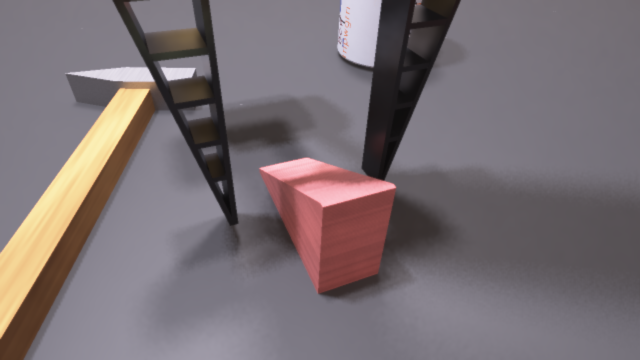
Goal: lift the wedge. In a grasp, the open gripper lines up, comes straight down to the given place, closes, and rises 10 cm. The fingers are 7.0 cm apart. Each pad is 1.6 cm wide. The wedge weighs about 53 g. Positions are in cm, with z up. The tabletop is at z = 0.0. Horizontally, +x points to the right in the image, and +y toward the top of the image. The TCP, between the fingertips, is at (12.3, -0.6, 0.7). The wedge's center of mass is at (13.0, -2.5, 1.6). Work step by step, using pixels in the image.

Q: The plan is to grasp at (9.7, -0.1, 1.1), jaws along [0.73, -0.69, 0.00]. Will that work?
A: Open fingertips: (211, 150) and (303, 217)
Their height above the table: 1.1 cm
Way in: a finger hits the wedge at (296, 188).
Answer: No
